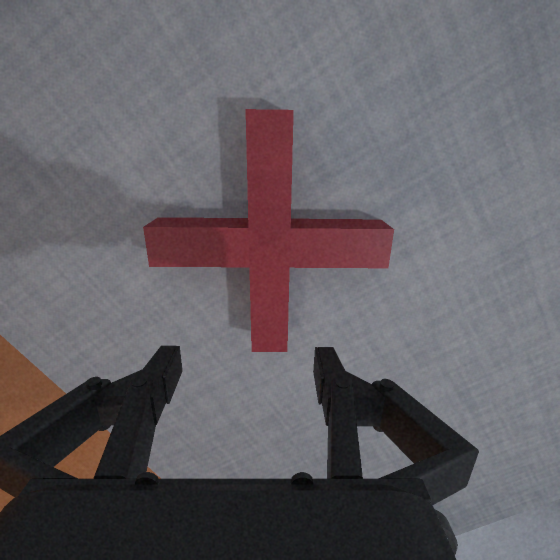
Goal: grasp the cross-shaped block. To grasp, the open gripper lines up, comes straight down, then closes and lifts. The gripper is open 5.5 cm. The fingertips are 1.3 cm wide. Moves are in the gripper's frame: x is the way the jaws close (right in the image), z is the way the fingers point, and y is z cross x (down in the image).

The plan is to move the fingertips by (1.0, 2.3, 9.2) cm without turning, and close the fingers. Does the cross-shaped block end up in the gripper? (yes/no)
yes

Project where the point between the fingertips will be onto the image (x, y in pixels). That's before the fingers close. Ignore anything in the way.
(272, 306)

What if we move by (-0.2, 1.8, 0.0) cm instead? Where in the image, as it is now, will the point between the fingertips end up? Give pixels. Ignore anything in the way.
(244, 394)

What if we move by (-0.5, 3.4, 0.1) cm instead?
(238, 419)

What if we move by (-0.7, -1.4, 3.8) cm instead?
(239, 289)

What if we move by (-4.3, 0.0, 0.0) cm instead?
(143, 358)
